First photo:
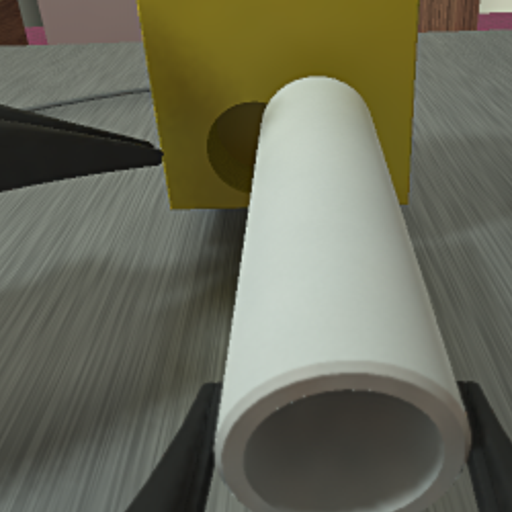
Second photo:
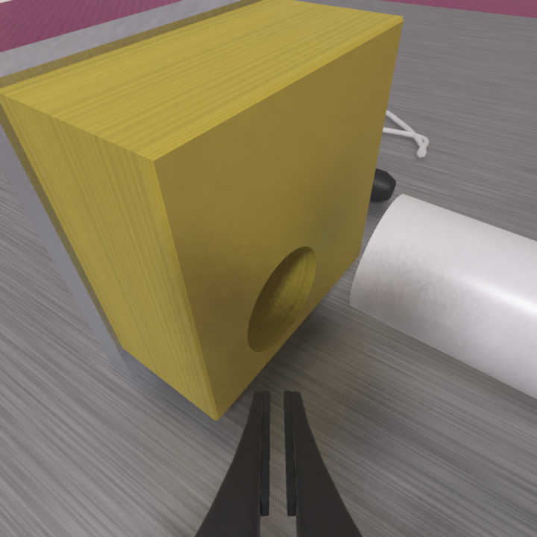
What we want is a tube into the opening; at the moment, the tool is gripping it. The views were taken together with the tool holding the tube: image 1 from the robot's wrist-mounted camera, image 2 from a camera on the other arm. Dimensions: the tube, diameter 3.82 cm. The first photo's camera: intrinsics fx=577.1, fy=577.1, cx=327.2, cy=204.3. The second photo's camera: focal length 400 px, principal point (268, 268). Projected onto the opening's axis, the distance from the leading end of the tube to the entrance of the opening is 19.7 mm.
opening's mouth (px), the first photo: (257, 150)
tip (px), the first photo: (317, 131)
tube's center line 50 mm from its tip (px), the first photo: (322, 201)
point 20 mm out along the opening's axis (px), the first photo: (252, 171)
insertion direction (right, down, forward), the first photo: [-0.02, -0.47, 0.88]
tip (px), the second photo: (379, 252)
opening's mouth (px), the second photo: (284, 300)
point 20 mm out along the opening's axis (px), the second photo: (337, 329)
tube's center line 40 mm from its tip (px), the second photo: (514, 309)
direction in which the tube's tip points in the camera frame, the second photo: [-0.82, -0.41, 0.40]
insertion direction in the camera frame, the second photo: [-0.80, -0.41, 0.44]
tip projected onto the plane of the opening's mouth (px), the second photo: (325, 228)
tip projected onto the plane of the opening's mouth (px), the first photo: (317, 112)

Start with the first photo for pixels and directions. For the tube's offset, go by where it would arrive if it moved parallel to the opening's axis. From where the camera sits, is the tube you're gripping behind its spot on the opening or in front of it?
In front

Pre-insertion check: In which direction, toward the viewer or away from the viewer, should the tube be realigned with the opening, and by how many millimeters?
Away from the viewer, 19 mm

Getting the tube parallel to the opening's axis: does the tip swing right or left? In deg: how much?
right, 2°

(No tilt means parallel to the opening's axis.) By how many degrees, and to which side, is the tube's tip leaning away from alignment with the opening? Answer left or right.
2 degrees, left

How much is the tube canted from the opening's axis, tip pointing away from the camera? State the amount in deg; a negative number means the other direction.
-1

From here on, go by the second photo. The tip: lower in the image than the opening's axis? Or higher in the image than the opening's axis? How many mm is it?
higher, 27 mm
